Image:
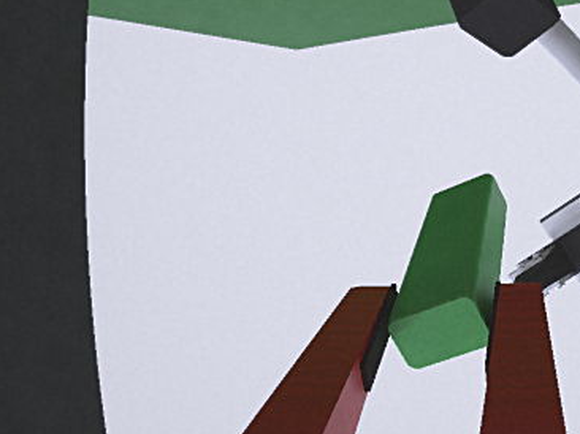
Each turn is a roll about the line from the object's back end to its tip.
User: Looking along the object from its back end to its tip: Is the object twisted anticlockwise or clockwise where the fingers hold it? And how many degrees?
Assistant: 20° anticlockwise
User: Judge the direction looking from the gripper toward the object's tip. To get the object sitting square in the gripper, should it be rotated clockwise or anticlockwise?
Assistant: Clockwise
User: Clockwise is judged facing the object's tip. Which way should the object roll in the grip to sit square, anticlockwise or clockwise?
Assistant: Anticlockwise
